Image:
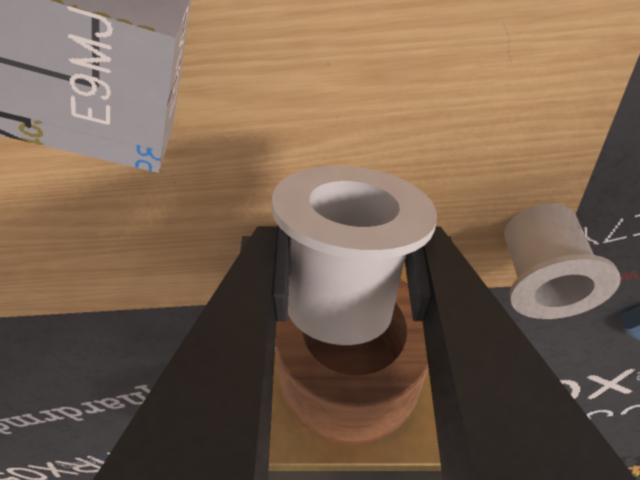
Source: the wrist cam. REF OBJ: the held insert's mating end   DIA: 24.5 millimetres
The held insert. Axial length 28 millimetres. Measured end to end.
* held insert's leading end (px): [339, 306]
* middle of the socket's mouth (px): [354, 326]
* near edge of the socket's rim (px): [351, 375]
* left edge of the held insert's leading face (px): [287, 299]
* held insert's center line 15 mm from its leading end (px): [347, 253]
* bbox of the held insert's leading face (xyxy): [286, 273, 391, 344]
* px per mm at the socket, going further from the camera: 3.5
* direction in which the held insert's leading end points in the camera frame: [-0.09, 0.83, 0.56]
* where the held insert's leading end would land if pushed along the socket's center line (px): [338, 328]
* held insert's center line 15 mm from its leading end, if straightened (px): [341, 266]
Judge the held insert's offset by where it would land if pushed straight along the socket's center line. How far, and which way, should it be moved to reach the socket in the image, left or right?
4 mm right
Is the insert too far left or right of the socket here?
left
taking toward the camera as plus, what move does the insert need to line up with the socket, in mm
-1 mm
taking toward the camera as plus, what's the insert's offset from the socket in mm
+1 mm
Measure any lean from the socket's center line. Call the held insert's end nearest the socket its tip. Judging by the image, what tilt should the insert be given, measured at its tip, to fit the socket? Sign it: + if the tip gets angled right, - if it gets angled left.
4°
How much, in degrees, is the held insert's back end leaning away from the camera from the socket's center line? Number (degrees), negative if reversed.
16
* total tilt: 16°
